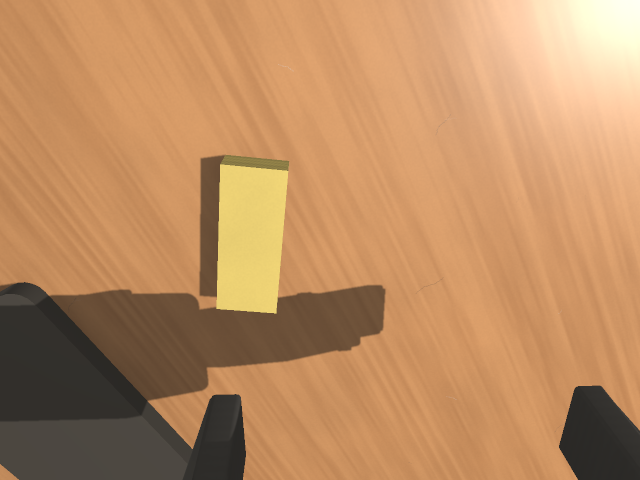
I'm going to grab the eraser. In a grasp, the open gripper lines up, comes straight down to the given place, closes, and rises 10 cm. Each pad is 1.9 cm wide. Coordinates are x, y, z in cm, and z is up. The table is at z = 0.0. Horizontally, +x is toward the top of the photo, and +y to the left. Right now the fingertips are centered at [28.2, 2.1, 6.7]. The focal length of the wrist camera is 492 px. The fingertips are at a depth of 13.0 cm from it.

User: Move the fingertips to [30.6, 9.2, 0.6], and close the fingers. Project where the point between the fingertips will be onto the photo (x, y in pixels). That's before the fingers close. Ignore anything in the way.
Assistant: [177, 242]

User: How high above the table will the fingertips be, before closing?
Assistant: 0.6 cm

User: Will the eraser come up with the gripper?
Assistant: Yes.

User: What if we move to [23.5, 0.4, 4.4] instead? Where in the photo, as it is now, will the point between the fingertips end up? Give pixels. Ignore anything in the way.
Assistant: [432, 473]

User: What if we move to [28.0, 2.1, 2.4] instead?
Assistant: [382, 331]

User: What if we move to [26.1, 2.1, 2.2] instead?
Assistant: [378, 372]

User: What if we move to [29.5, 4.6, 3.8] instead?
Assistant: [307, 318]
